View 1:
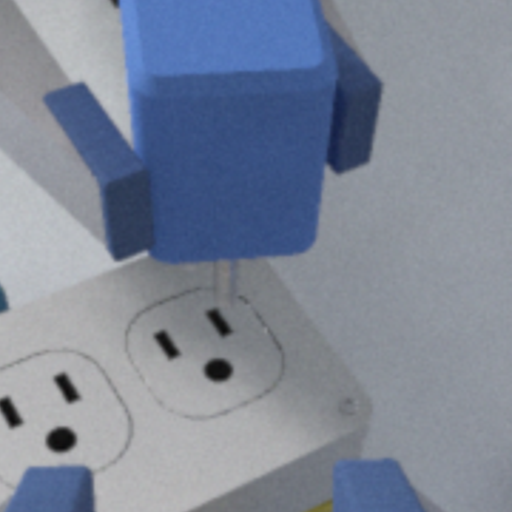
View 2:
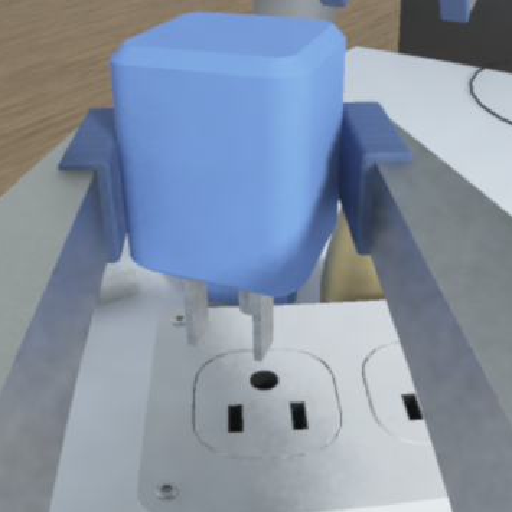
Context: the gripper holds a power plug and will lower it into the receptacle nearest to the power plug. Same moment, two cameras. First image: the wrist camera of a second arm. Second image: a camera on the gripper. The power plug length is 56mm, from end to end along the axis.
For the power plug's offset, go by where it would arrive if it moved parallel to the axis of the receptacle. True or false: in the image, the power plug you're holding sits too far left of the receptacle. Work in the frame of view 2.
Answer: True

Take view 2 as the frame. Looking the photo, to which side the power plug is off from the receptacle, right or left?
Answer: Left

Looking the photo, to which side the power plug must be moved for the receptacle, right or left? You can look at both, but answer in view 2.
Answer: Right

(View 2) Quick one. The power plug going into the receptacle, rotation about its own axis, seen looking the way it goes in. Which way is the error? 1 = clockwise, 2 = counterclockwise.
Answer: 1

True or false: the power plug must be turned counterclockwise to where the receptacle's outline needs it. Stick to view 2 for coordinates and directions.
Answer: True

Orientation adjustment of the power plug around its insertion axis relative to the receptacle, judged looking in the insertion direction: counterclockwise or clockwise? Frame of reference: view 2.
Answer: counterclockwise
